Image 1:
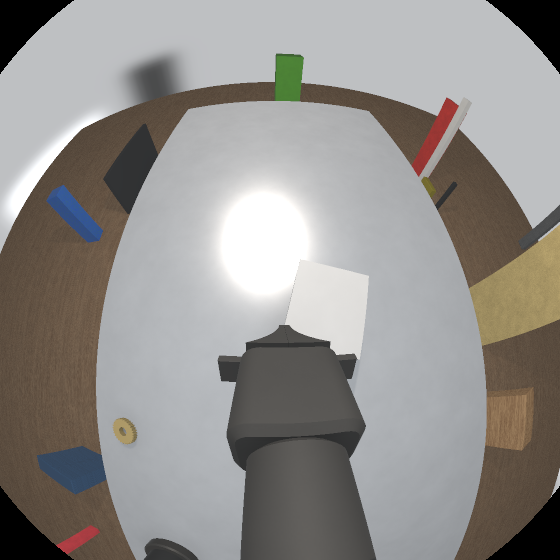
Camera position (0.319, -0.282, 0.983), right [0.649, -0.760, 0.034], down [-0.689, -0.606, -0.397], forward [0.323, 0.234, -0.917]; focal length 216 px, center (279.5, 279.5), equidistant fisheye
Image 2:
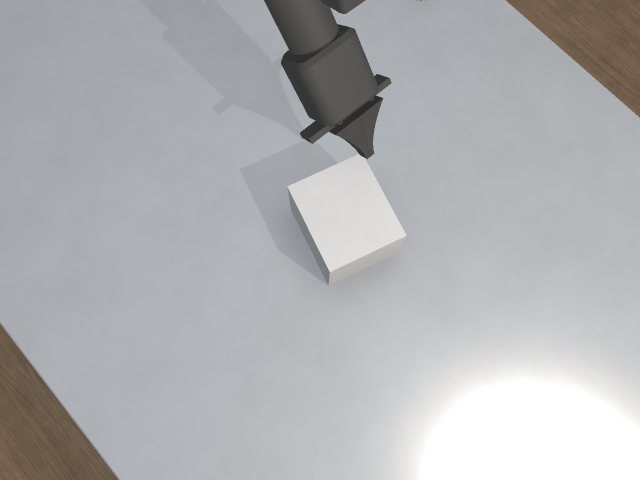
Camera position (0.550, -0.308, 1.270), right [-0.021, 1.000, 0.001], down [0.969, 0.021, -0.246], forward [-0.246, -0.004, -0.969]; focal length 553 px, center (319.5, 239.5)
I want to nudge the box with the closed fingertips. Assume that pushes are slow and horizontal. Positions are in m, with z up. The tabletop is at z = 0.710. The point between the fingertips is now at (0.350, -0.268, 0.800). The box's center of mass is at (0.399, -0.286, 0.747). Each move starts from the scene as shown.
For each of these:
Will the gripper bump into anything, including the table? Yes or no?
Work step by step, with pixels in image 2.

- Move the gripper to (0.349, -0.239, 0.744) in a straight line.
Path of the gripper's tip: (367, 155) to (391, 176)
Height above the table: 0.090 m to 0.034 m
After 0.015 m, a finger hits the box at (365, 159).
Answer: Yes

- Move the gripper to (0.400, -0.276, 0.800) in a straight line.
Path of the gripper's tip: (367, 155) to (358, 207)
Height above the table: 0.090 m to 0.090 m
Nothing is in the way.
Answer: No

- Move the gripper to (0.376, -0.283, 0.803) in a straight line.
Path of the gripper's tip: (367, 155) to (351, 180)
Height above the table: 0.090 m to 0.093 m
Nothing is in the way.
Answer: No

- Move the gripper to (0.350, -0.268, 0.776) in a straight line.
Path of the gripper's tip: (367, 155) to (365, 165)
Height above the table: 0.090 m to 0.066 m
After 0.013 m, a finger hits the box at (359, 160).
Answer: Yes

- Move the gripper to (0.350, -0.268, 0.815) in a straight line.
Path of the gripper's tip: (367, 155) to (368, 148)
Height above the table: 0.090 m to 0.105 m
Nothing is in the way.
Answer: No
